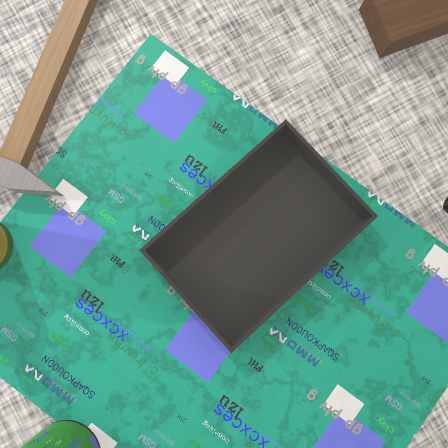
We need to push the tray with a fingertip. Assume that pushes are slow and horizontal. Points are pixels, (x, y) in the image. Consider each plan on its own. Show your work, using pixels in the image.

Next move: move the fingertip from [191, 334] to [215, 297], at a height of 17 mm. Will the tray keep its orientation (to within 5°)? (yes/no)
Center of mass: [257, 235]
Looking along the push, its line passes 2 mm left of the center of mass.
That leaves almost no lever to turn it.
Answer: yes

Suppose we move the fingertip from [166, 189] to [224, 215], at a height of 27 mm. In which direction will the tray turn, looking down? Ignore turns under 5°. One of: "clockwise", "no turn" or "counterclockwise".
Center of mass: [257, 235]
Looking along the push, its line passes 2 mm left of the center of mass.
That leaves almost no lever to turn it.
Answer: no turn

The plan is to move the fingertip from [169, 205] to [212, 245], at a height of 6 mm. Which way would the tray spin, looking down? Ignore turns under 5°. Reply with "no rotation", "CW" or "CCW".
Center of mass: [257, 235]
Looking along the push, its line passes 40 mm right of the center of mass.
Pushing on the right turns it counterclockwise.
Answer: CCW

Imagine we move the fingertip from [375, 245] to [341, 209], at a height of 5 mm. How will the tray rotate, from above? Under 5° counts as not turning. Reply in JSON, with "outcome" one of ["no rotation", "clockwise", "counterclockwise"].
Center of mass: [257, 235]
Looking along the push, its line passes 87 mm right of the center of mass.
Pushing on the right turns it counterclockwise.
Answer: {"outcome": "counterclockwise"}
